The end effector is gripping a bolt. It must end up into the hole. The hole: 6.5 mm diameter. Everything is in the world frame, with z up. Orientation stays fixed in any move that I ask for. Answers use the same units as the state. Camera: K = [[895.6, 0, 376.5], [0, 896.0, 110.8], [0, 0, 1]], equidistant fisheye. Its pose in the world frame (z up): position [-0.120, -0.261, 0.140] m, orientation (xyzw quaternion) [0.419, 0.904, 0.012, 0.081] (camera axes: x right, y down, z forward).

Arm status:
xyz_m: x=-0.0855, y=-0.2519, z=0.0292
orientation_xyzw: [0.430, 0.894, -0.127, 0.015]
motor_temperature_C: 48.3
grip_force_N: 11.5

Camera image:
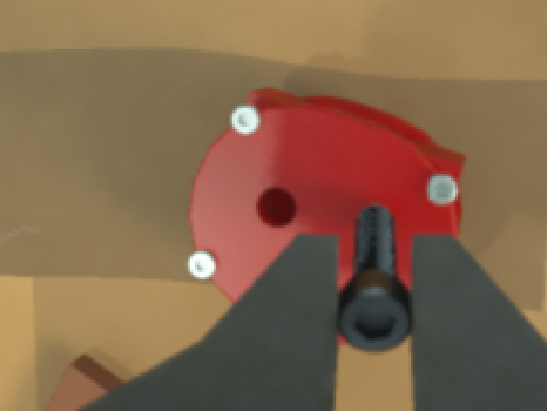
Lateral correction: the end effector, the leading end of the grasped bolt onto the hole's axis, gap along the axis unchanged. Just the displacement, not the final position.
x=0.0092, y=-0.0128, z=0.0000

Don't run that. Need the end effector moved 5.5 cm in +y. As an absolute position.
x=-0.0855, y=-0.1969, z=0.0292
